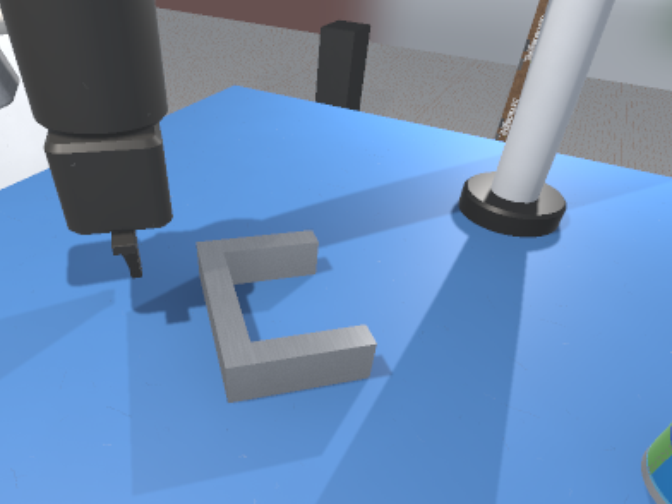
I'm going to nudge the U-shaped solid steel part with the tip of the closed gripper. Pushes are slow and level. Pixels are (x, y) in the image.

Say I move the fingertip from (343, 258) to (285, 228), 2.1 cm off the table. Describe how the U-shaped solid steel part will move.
It slides, and turns counterclockwise by about 10° (seen from above).
